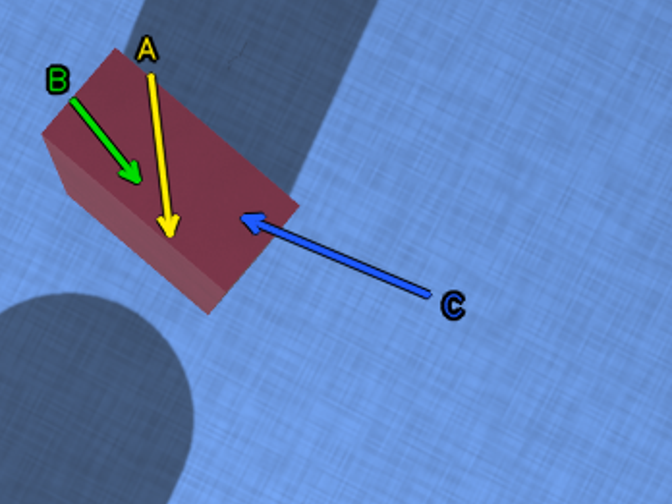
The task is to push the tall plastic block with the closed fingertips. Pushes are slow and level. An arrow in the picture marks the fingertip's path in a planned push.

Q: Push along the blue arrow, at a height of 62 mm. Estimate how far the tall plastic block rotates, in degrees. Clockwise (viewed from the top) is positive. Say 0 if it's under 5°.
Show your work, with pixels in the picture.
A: The push goes from (427, 294) to (245, 218).
In the picture, it goes mostly left.
The center of mass is at (167, 199). Projected to the push's height, it's at (168, 187).
The push's line passes through the center of mass.
Pushing left, through the center of mass, slides it with almost no turn.
Answer: 0
